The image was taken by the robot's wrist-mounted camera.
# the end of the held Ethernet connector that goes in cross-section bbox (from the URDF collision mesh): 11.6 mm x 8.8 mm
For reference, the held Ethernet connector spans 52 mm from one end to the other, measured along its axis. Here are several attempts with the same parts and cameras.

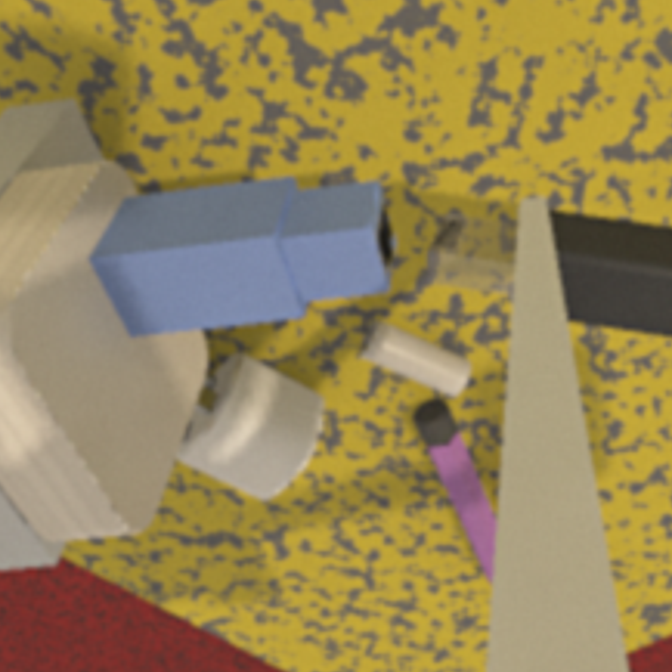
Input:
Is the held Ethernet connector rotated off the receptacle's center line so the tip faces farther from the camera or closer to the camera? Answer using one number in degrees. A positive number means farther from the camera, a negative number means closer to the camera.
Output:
3.0

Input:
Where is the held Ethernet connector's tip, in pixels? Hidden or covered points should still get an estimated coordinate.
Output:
x=435, y=246

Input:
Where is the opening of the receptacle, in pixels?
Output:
x=384, y=235

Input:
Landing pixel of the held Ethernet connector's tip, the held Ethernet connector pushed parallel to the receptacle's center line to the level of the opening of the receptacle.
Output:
x=375, y=254

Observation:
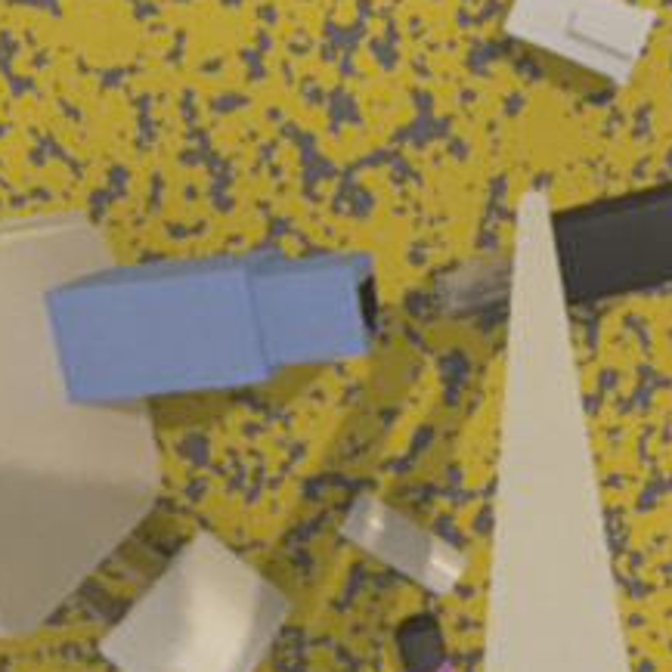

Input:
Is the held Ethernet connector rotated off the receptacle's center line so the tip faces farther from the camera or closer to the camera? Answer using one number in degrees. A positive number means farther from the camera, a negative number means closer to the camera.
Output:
1.1

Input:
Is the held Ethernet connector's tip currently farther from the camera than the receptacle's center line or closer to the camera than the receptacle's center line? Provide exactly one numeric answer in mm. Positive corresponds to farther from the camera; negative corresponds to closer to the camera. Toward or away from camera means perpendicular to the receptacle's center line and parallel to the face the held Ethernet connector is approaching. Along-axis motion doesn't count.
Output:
5.5

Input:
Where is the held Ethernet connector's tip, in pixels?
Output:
x=442, y=288

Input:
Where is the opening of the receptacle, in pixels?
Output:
x=368, y=299

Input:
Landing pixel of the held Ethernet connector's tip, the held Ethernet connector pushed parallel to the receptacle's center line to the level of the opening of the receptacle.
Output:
x=375, y=296

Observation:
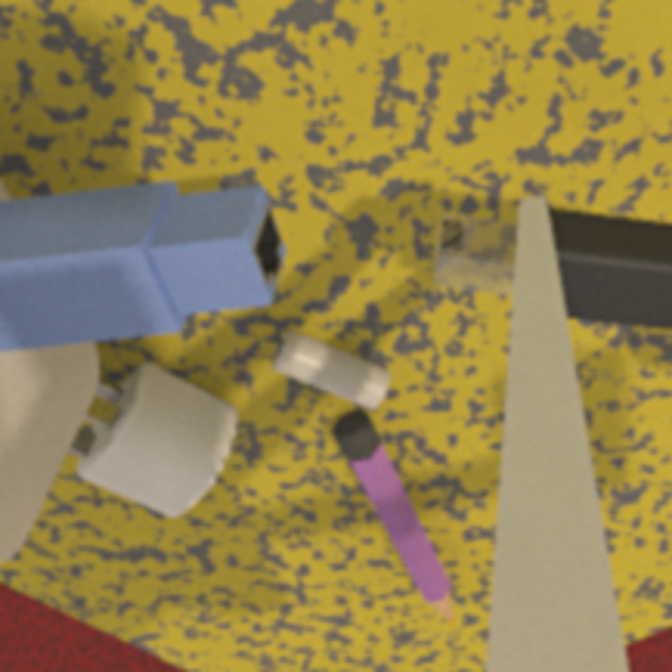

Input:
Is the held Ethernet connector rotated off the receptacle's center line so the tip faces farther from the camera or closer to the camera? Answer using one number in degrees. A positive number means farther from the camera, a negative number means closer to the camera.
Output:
-10.3

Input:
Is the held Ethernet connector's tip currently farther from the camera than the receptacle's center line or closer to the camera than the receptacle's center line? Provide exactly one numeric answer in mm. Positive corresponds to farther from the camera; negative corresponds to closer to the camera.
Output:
-2.1

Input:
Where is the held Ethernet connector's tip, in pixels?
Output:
x=436, y=248

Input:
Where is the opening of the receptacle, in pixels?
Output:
x=267, y=244

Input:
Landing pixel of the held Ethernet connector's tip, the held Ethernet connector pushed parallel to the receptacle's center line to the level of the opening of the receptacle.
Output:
x=266, y=268
